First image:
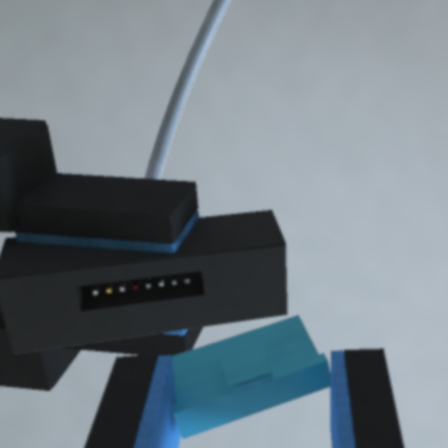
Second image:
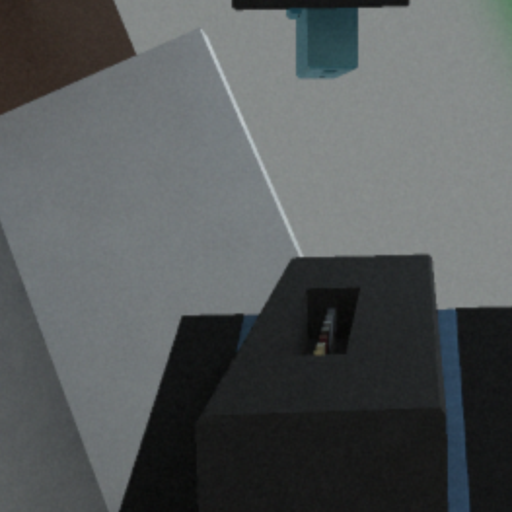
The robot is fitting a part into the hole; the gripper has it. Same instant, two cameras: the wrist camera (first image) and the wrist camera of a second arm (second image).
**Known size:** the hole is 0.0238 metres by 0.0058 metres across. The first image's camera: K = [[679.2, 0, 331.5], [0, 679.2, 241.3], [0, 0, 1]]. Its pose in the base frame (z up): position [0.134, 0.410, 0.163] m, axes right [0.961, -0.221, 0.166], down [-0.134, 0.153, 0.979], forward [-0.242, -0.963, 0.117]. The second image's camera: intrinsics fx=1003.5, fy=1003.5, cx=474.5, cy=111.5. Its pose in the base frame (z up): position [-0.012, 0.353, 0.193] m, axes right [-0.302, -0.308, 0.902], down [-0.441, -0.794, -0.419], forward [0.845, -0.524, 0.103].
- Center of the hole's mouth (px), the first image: [142, 290]
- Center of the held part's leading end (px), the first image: [237, 345]
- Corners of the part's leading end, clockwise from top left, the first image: [166, 356], [298, 313], [303, 335], [174, 378]
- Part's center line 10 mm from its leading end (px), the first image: [250, 382]
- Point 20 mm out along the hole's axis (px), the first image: [144, 352]
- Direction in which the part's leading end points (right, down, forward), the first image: [-0.32, -0.46, 0.83]
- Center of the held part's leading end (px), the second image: [324, 74]
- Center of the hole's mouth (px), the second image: [324, 317]
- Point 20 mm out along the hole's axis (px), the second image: [319, 110]
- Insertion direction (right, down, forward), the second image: [0.01, 1.00, 0.07]
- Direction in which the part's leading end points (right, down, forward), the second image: [0.02, 1.00, 0.00]
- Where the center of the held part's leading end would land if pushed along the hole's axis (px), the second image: [329, 280]
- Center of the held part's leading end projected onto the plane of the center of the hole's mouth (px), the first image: [221, 277]
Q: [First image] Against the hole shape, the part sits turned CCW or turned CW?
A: CCW
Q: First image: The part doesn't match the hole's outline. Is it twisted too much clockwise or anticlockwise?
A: anticlockwise
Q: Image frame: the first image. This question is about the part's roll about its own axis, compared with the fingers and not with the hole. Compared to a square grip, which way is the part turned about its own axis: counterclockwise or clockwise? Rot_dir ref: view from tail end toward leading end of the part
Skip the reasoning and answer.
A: Counterclockwise
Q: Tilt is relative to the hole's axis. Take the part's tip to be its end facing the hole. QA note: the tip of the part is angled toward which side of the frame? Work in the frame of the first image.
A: Left
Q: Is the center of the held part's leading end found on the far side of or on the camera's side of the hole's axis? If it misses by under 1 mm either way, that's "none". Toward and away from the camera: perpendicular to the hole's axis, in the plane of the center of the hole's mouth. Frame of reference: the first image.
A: none
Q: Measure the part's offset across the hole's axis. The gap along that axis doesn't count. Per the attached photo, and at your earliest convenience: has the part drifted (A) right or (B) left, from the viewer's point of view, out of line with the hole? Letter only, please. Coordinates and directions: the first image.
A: A
